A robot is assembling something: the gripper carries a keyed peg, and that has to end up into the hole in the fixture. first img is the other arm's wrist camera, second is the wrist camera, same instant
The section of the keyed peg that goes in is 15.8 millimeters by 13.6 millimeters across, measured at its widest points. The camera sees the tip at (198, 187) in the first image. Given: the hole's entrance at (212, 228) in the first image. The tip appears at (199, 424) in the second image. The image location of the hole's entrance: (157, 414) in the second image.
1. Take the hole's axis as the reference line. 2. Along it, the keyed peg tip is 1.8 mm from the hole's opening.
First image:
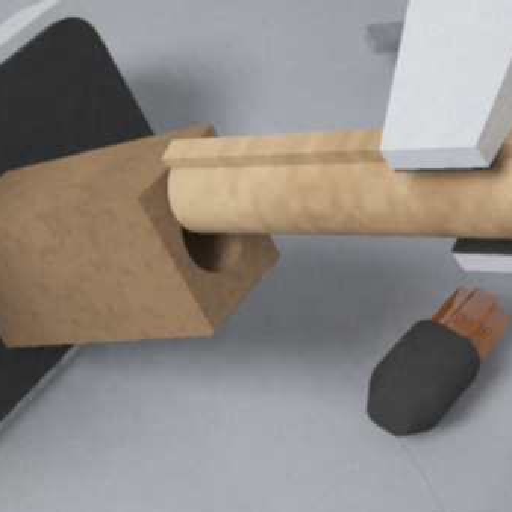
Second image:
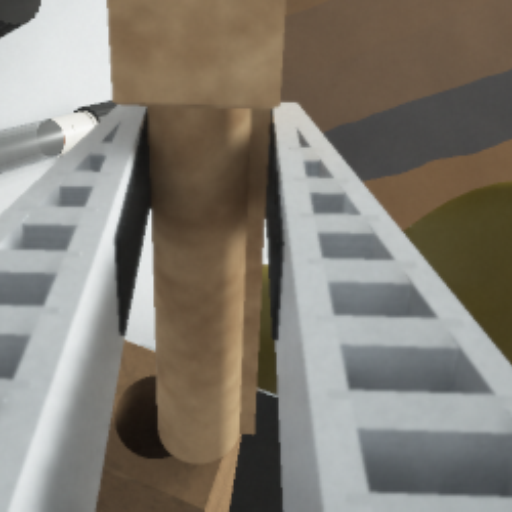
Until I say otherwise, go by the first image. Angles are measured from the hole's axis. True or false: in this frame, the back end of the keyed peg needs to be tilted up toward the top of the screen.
True
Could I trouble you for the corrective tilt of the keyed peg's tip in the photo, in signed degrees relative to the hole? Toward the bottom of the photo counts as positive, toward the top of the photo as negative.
+6.8°
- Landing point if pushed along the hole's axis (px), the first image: (190, 189)
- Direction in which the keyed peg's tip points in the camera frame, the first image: [-0.68, -0.09, 0.73]
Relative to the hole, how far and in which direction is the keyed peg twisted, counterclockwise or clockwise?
It's twisted 17.9° counterclockwise.
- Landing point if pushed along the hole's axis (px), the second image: (198, 430)
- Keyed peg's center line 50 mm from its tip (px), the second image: (200, 169)
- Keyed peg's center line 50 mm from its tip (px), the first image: (483, 183)
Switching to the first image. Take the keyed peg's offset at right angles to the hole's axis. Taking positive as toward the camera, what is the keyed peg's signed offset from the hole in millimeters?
+3.6 mm
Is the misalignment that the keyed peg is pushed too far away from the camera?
No
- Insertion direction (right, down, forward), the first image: [-0.68, 0.03, 0.74]
